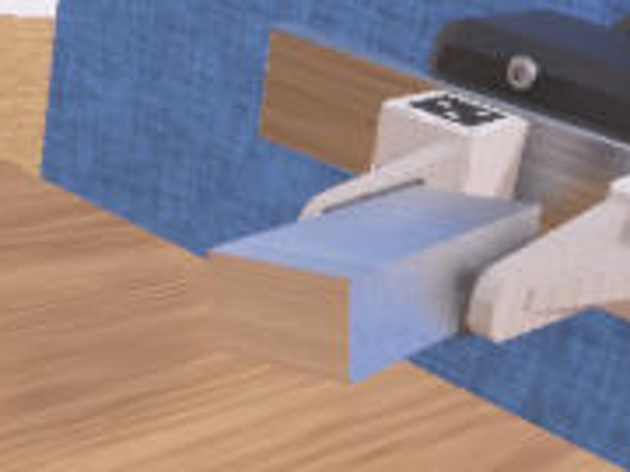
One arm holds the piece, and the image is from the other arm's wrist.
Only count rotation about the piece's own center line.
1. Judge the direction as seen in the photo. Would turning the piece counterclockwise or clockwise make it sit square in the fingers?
Clockwise

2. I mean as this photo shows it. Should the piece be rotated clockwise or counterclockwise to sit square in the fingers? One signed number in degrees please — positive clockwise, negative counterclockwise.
11
